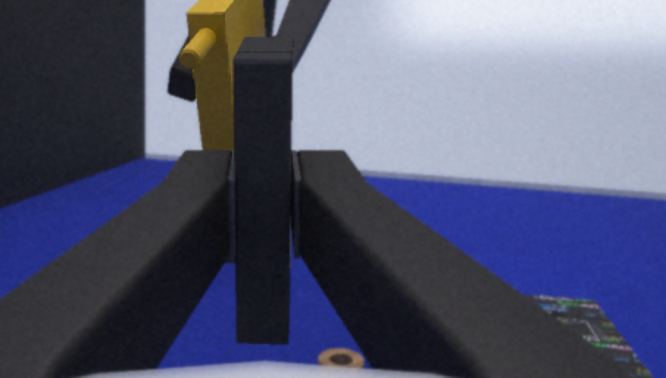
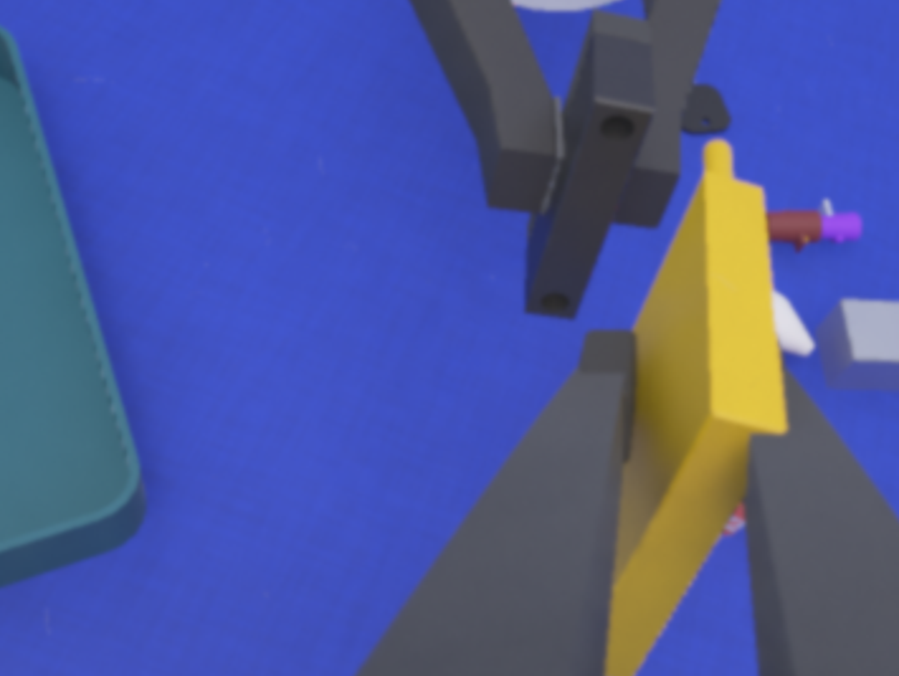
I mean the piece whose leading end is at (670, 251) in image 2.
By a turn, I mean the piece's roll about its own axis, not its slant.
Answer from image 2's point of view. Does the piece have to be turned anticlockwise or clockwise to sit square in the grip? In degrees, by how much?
20° anticlockwise
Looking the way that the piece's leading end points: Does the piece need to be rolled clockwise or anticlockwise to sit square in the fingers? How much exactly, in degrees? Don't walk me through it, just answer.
20° anticlockwise
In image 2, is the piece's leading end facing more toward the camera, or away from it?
Away
